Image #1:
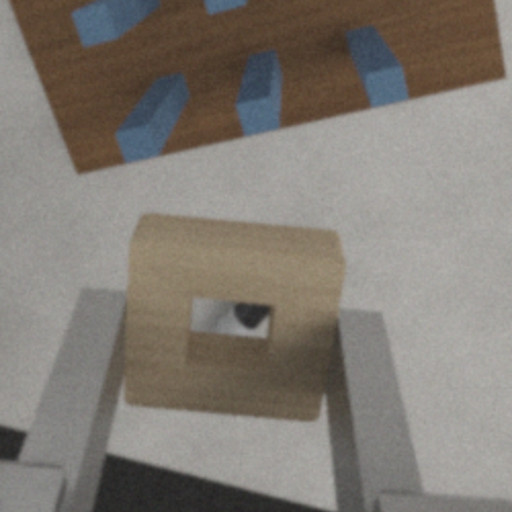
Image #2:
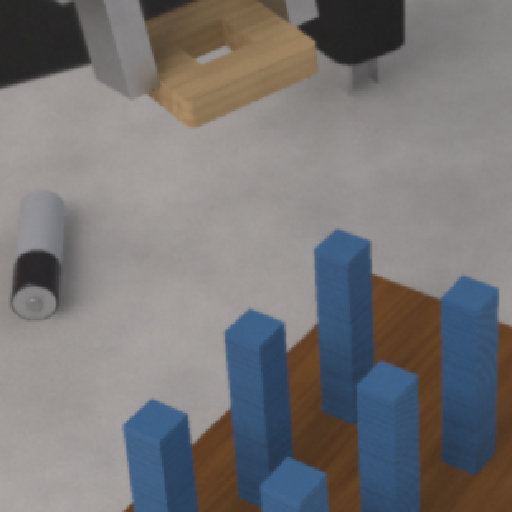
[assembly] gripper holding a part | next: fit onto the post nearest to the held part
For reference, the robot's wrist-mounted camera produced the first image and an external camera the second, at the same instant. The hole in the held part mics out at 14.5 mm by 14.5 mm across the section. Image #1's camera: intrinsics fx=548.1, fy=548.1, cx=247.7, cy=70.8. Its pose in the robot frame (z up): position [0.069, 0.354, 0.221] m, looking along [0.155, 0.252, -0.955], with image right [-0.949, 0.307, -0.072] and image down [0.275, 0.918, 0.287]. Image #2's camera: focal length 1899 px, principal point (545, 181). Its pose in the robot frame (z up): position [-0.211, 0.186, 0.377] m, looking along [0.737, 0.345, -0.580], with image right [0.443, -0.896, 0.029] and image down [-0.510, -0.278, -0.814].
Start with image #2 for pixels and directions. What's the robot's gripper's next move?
Swing the part's back end 3 degrees right, pivoting on its leading end. Roll it 21 degrees counterclockwise, as seen from its back end. Shift the part 4.3 mm right and 7.0 mm towards the camera. Then guide it straight on.
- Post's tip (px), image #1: (257, 117)
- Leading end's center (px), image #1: (231, 303)
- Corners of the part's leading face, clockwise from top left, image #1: (139, 210), (341, 229), (314, 385), (133, 369)
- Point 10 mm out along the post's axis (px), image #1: (255, 129)
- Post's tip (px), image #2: (254, 327)
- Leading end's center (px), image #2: (215, 69)
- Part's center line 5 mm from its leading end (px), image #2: (213, 51)
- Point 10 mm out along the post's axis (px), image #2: (252, 296)
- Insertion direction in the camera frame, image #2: [-0.03, 0.81, 0.58]
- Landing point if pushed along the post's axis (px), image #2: (236, 311)
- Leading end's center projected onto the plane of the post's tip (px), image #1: (255, 141)
